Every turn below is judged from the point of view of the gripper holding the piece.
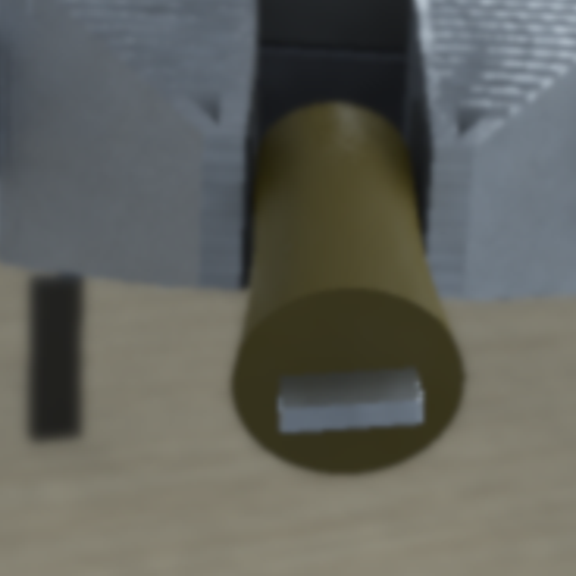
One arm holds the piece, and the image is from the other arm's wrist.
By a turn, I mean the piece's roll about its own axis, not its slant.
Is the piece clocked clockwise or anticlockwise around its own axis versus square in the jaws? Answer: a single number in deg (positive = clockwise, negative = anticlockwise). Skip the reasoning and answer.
6.0
